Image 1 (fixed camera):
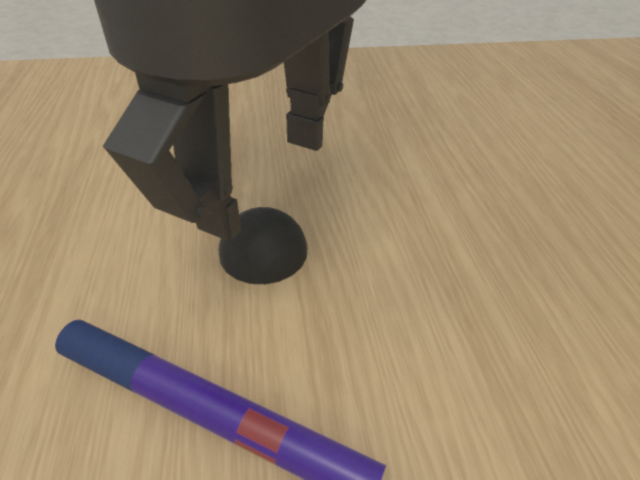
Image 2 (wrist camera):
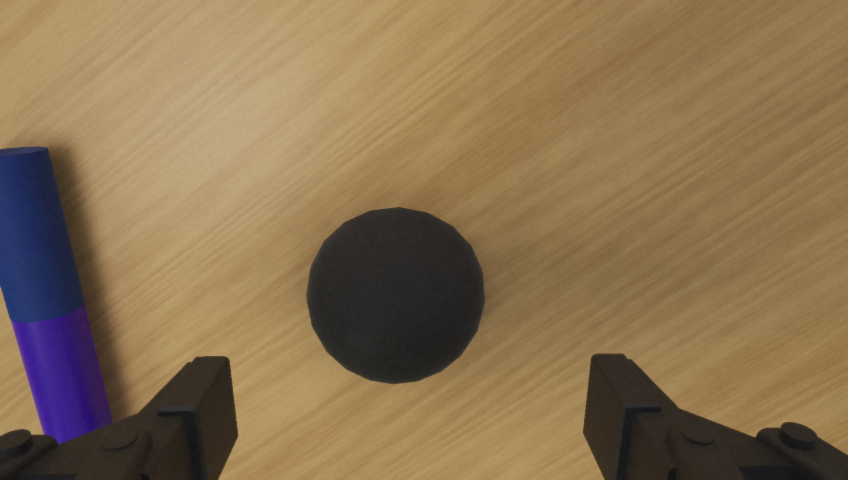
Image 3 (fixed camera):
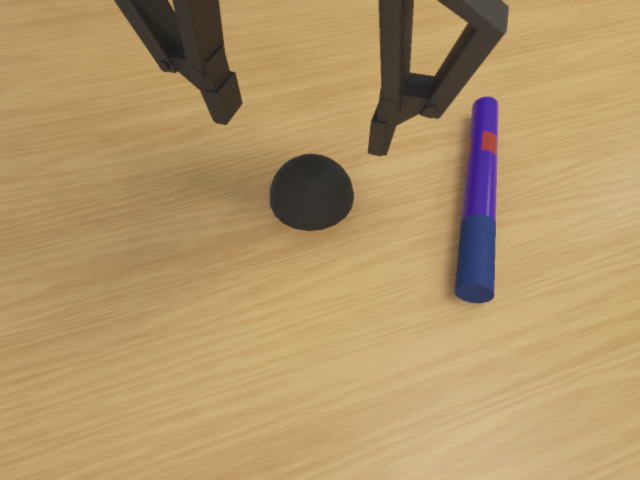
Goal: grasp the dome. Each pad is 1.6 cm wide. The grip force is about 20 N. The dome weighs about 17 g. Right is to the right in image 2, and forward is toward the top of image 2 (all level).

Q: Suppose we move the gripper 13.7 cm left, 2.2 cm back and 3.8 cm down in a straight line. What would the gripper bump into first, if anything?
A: The marker
